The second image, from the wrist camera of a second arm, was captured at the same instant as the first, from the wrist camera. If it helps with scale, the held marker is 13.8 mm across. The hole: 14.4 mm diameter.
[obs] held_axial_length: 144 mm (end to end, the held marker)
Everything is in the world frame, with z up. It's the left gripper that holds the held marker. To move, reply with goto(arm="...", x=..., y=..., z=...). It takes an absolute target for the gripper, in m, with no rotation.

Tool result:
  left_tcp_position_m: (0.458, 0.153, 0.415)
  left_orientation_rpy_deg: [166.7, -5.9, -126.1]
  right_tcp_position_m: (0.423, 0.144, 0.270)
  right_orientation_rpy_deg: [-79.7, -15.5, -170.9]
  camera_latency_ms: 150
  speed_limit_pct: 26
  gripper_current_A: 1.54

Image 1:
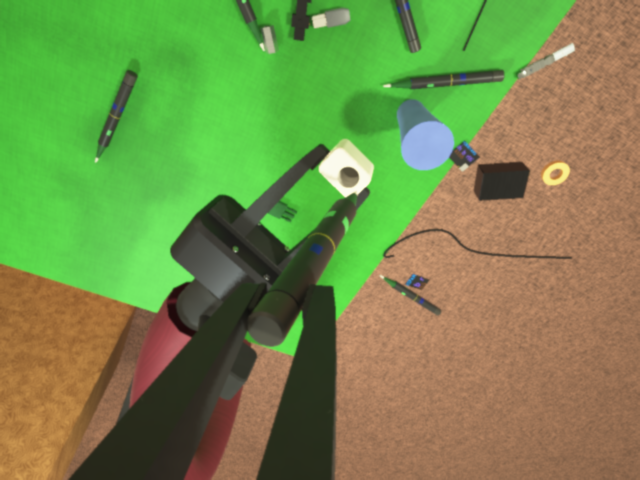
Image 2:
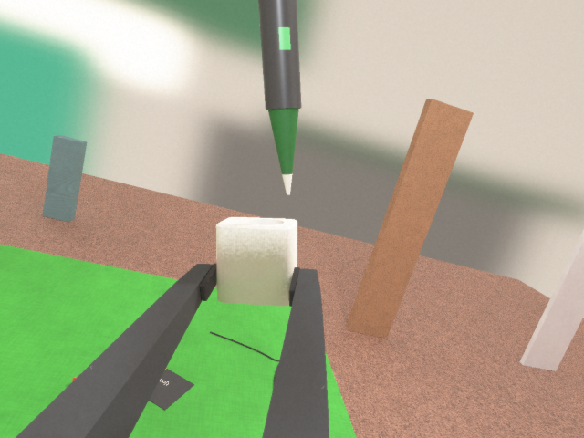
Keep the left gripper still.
goto(arm="left", x=0.458, y=0.153, z=0.415)
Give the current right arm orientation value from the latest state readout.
[-79.7, -15.5, -170.9]
